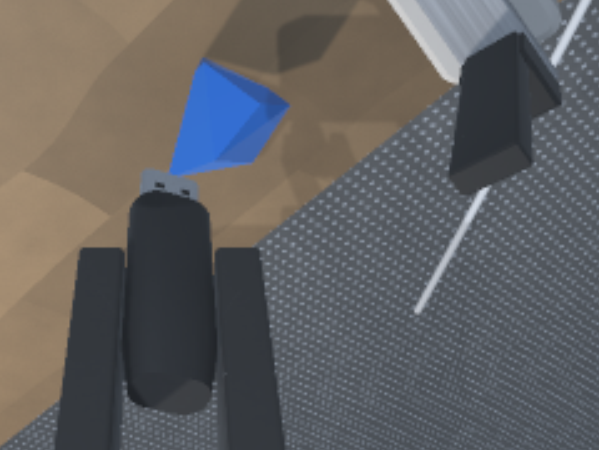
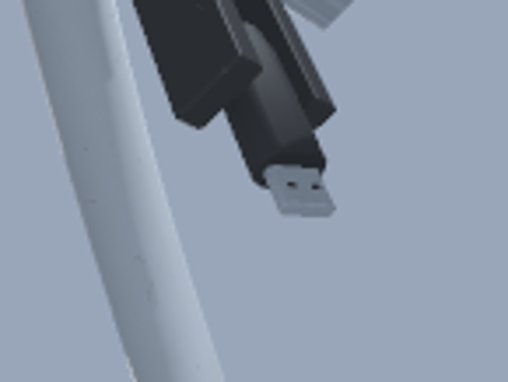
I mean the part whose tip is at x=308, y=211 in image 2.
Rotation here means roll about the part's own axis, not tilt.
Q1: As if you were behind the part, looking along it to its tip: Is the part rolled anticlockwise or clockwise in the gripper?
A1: clockwise
